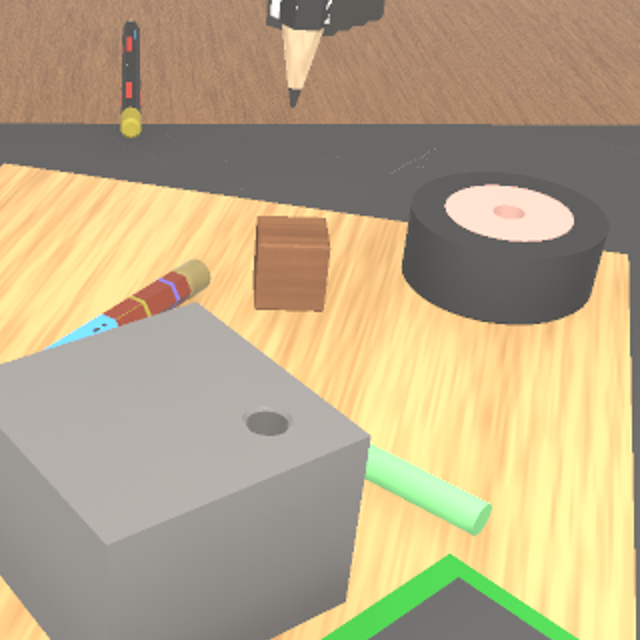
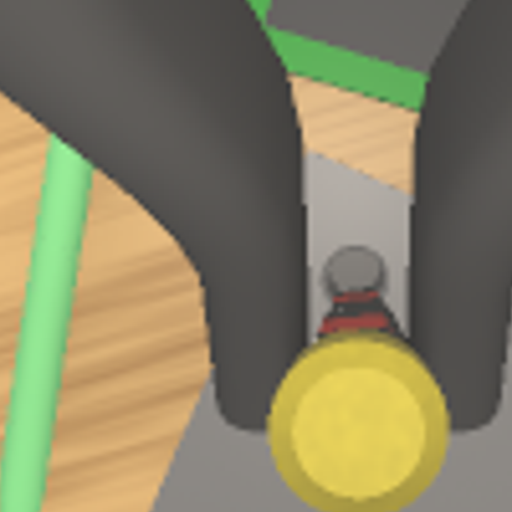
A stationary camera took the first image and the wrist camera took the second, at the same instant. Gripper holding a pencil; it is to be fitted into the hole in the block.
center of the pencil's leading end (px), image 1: (292, 106)
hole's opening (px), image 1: (267, 420)
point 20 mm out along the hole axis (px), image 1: (275, 323)
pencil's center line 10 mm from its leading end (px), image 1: (301, 38)
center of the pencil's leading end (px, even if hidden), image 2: (358, 315)
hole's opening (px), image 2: (355, 279)
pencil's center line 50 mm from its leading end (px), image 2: (358, 340)
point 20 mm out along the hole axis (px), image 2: (356, 289)
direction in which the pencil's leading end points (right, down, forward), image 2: [0.00, -0.20, 0.98]
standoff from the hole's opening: 56.9 mm
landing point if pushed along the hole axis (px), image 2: (355, 280)
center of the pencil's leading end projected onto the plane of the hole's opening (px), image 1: (266, 420)
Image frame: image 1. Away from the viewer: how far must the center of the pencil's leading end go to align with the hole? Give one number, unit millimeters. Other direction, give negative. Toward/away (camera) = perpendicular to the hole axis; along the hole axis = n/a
-0.1
